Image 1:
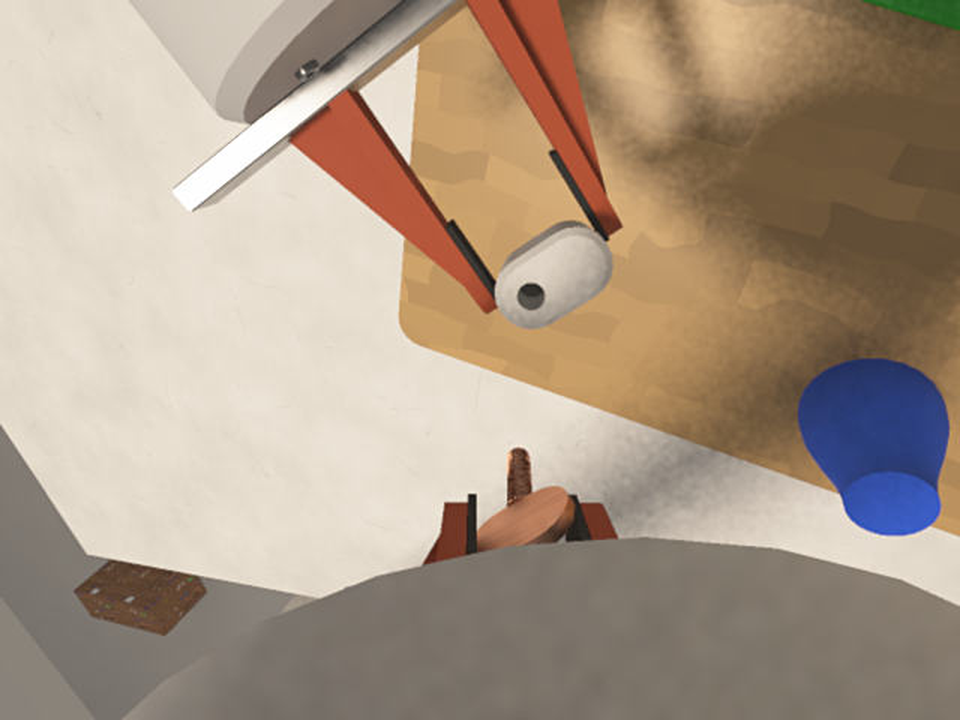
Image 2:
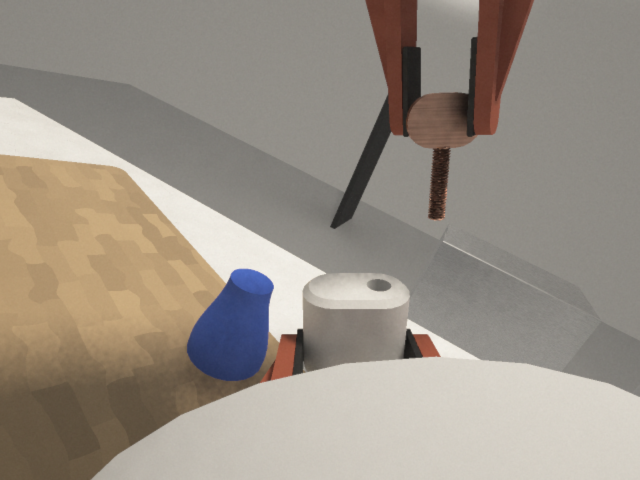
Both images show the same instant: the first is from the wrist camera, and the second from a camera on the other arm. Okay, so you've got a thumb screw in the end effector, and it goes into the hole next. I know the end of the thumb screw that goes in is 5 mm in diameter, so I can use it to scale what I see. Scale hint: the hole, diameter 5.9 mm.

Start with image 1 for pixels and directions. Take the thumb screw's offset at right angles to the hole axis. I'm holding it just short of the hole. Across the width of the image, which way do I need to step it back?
To the right.
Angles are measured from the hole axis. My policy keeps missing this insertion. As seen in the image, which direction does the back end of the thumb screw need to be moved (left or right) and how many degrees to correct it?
Left, 2 degrees
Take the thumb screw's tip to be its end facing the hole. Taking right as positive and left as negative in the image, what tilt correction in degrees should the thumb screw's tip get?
2°
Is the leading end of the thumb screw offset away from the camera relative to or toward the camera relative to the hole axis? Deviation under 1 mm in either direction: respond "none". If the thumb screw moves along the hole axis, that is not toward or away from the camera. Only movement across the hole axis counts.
Away
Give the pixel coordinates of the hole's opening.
(531, 296)
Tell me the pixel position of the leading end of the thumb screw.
(518, 457)
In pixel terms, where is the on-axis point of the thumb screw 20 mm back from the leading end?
(520, 506)
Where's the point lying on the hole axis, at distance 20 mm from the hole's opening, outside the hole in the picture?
(530, 317)
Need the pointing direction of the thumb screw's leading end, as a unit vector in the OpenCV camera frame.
[0.05, -0.29, 0.96]
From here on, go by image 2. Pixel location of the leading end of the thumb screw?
(436, 217)
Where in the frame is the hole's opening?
(378, 285)
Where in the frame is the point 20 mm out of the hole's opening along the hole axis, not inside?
(384, 206)
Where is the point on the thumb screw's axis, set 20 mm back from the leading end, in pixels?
(441, 149)
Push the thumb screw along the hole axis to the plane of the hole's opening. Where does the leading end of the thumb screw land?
(433, 240)
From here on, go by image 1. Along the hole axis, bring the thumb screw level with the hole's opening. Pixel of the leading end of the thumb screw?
(519, 442)
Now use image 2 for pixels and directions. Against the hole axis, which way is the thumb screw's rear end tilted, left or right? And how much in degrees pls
Left, 2°
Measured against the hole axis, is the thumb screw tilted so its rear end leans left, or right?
Left
